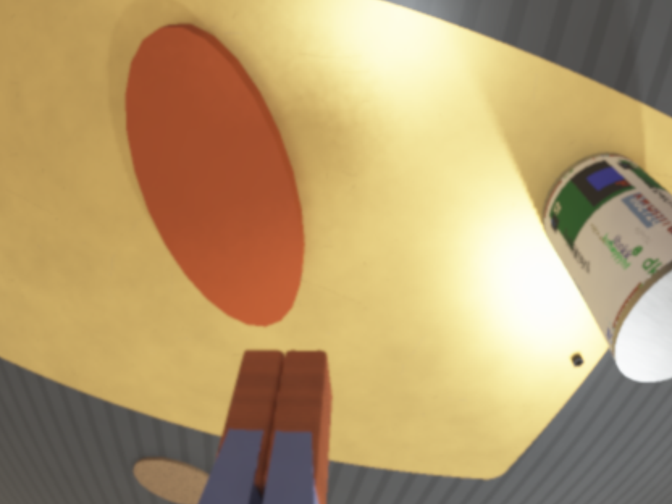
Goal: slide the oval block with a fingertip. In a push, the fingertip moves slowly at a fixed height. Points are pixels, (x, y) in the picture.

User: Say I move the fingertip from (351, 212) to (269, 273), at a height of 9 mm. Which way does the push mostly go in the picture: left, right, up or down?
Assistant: left

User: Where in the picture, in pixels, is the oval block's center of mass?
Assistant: (217, 190)

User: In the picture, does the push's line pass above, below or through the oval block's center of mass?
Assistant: Below it

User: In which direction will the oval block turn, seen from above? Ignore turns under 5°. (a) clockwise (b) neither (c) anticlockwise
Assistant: a
